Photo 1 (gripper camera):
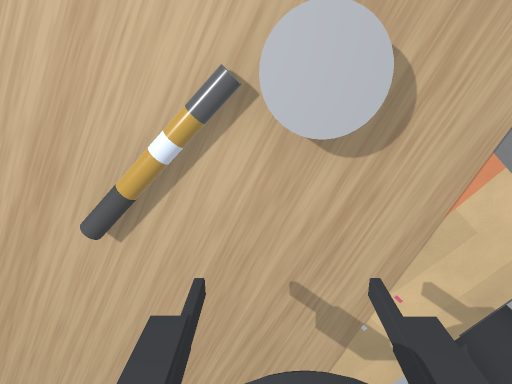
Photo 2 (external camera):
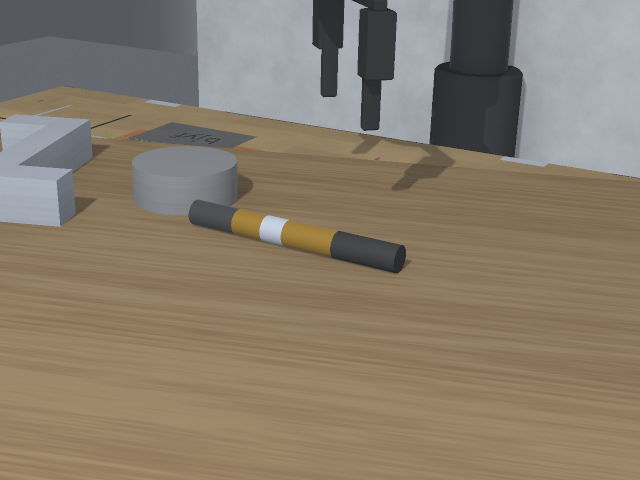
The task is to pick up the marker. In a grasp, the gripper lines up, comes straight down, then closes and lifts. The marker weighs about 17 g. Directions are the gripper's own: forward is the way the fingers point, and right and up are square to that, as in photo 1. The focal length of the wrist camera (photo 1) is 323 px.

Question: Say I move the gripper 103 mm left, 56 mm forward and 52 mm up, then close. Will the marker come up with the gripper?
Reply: Yes
